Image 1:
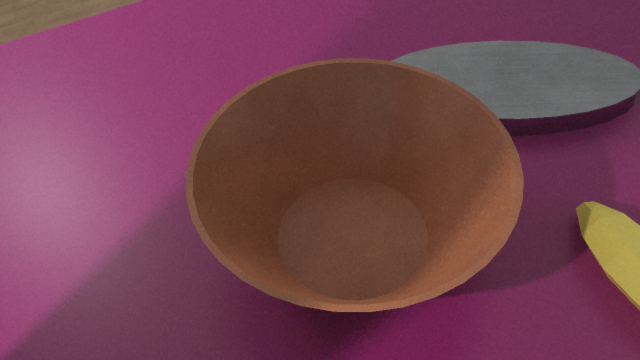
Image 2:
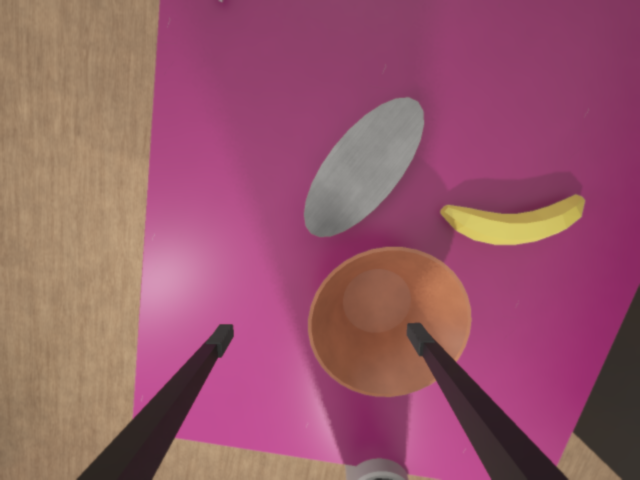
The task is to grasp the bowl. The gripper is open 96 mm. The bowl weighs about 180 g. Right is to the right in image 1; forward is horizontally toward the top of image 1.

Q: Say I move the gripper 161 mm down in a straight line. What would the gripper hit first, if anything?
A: The bowl
